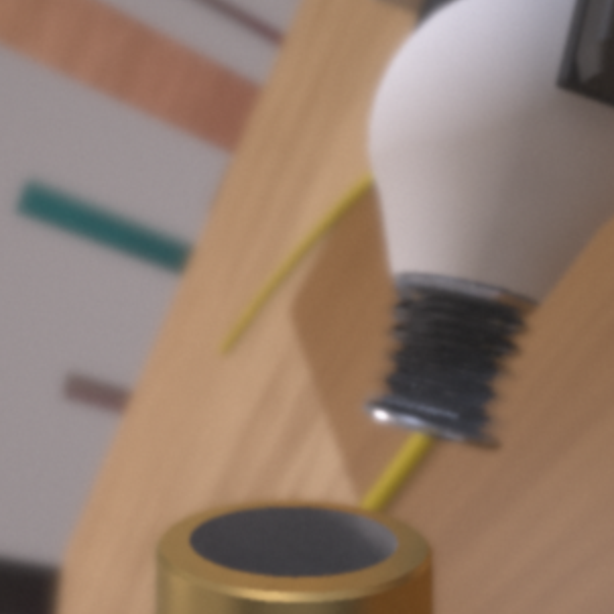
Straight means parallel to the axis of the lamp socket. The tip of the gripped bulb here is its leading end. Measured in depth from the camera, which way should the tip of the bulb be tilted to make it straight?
Away from the camera
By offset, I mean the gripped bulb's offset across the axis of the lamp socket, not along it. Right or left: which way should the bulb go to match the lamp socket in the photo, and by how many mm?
Left, 13 mm
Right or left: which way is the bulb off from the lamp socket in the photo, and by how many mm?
Right, 13 mm
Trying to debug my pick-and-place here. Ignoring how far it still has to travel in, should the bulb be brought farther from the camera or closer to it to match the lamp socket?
Closer
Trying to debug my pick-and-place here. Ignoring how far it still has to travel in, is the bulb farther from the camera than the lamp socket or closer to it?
Farther
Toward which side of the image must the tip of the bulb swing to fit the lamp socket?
Right
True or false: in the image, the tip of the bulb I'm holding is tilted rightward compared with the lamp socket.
False
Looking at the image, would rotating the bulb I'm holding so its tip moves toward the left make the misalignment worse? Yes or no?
Yes
